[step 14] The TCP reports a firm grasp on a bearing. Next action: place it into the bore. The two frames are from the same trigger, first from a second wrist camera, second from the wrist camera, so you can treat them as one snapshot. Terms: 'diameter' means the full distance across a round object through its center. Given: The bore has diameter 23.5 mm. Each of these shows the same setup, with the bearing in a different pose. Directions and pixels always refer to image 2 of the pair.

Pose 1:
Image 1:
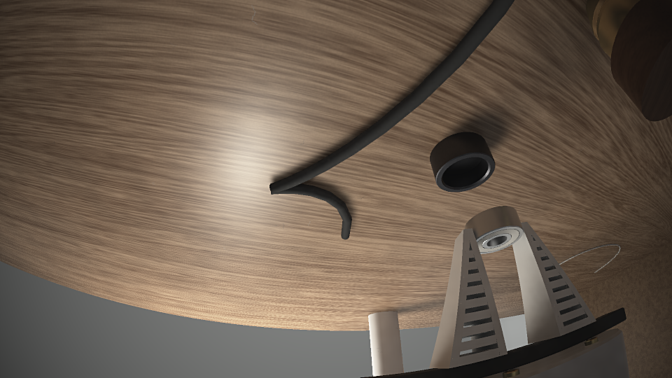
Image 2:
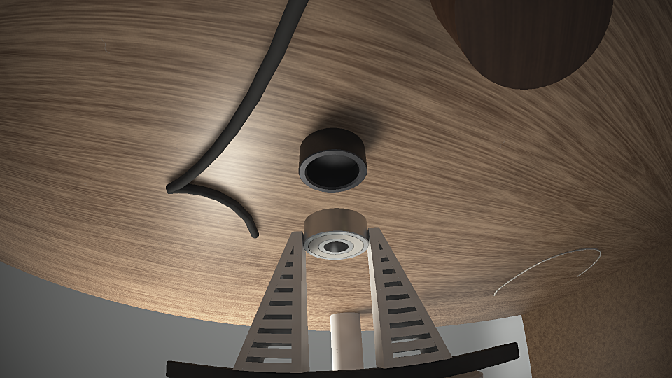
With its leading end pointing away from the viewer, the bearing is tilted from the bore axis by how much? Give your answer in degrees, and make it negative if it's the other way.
+2
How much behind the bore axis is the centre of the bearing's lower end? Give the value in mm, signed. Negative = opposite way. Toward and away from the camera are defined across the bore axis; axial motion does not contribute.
-6.8
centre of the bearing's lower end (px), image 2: (335,225)

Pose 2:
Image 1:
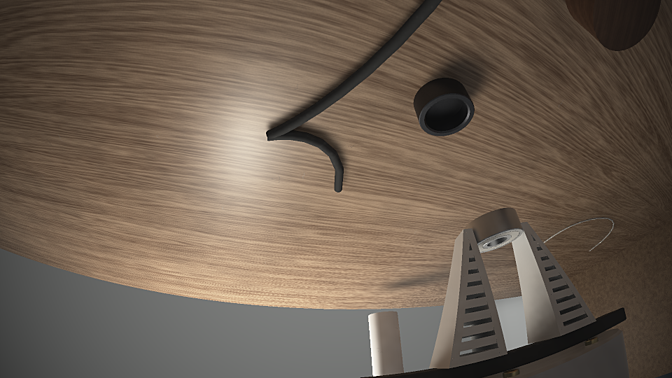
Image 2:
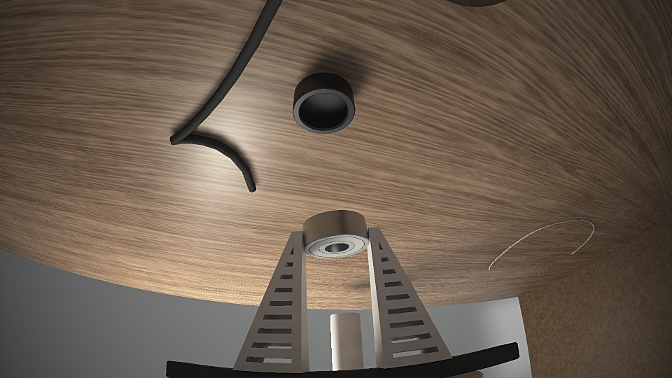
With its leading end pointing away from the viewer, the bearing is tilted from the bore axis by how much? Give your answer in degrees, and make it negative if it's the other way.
-1
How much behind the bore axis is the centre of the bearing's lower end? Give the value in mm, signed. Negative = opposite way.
-0.2
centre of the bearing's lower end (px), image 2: (334,225)

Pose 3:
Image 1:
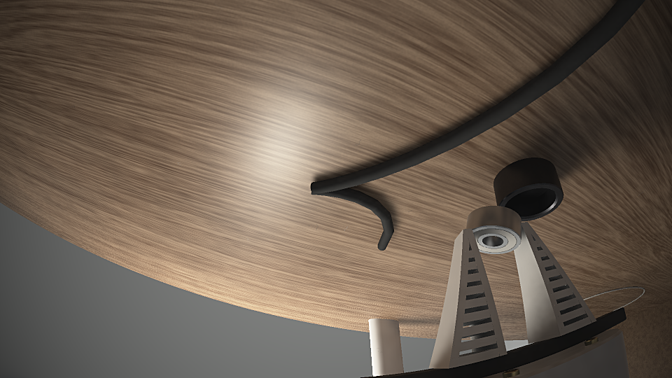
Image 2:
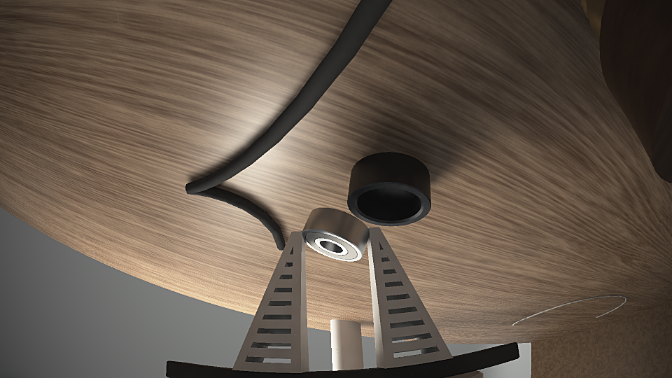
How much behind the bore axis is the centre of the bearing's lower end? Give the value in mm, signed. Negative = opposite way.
+5.0
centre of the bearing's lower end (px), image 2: (339,225)

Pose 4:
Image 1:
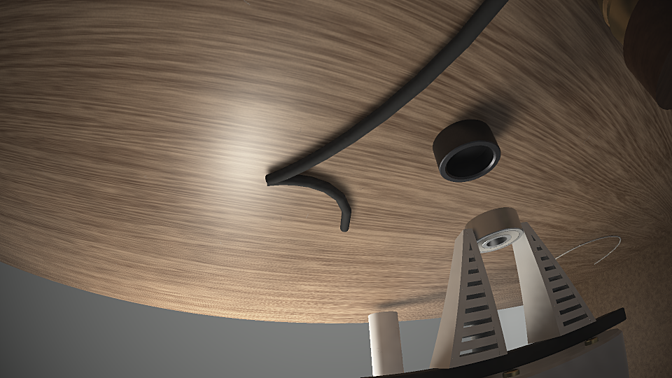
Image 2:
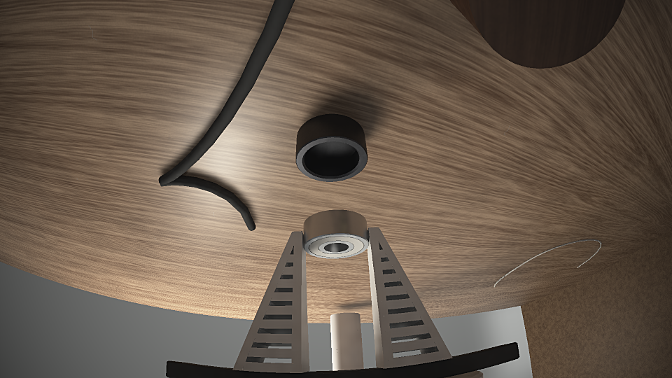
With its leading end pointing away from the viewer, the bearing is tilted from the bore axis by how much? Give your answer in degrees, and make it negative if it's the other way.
0
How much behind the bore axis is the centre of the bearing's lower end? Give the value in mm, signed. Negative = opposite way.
0.0
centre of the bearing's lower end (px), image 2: (335,225)

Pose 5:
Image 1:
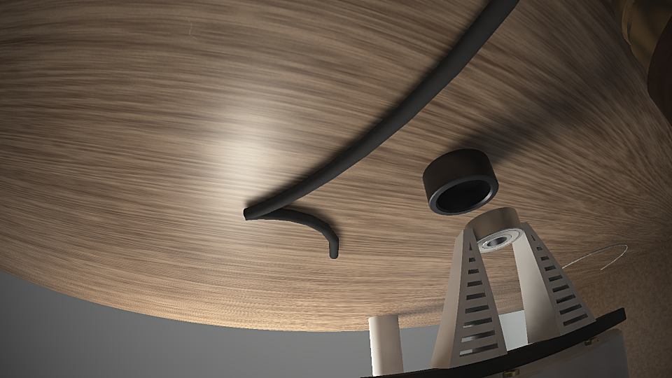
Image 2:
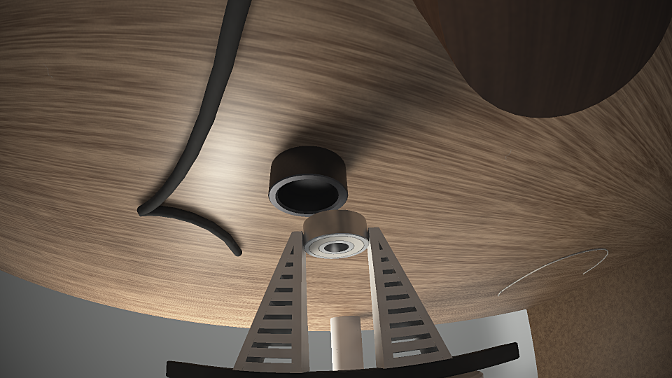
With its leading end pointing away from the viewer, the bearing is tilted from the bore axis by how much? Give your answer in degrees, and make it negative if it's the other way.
0
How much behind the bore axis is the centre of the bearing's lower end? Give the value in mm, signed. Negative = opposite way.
+1.3
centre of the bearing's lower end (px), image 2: (334,225)
